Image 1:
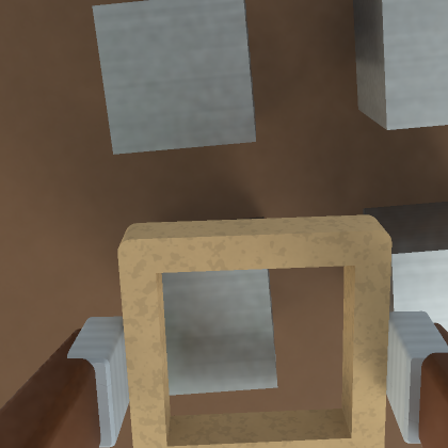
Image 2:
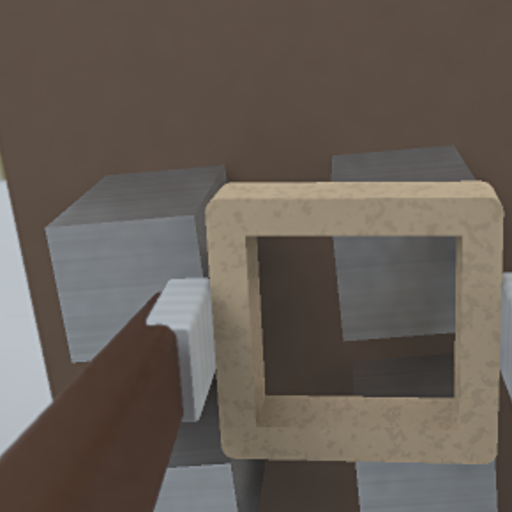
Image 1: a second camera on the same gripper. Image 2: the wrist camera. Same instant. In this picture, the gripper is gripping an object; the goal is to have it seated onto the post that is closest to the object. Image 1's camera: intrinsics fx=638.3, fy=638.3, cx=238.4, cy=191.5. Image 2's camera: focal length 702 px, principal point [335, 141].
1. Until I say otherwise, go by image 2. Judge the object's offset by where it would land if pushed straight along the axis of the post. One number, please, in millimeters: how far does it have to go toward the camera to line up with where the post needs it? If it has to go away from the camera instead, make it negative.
+2.4 mm

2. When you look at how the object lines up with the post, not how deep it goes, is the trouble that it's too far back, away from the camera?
Yes

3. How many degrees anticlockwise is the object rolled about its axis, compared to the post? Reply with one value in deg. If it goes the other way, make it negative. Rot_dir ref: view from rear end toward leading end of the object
-4

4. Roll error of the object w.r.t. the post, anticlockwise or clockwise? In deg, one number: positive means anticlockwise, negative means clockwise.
-4

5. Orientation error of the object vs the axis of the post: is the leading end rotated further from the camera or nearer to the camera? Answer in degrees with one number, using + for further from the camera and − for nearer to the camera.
1

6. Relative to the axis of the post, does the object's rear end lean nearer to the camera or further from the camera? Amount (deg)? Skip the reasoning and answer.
1° nearer

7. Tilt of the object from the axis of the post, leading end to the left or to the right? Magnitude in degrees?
3° right

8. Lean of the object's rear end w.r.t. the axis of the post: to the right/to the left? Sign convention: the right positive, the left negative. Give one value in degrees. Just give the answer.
-3

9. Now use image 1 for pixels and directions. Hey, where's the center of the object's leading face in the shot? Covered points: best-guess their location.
[254, 334]

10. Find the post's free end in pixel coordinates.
[205, 332]

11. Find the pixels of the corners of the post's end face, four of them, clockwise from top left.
[130, 275], [266, 264], [277, 387], [147, 396]

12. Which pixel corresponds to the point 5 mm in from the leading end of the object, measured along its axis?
[256, 348]

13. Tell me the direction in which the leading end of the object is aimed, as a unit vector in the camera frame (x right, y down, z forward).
[-0.03, -0.25, 0.97]

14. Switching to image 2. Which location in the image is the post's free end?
[411, 268]

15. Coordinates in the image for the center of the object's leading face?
[357, 309]

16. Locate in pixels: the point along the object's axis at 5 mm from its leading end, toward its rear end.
[355, 324]

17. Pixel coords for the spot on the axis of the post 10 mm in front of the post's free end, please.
[417, 294]

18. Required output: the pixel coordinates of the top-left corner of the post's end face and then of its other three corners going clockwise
[329, 203], [482, 190], [489, 329], [343, 341]

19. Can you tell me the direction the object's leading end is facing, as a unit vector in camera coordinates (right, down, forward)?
[0.07, -0.22, 0.97]

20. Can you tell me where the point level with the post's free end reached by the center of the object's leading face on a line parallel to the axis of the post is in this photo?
[356, 287]

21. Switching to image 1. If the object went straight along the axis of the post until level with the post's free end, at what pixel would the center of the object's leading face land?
[254, 314]
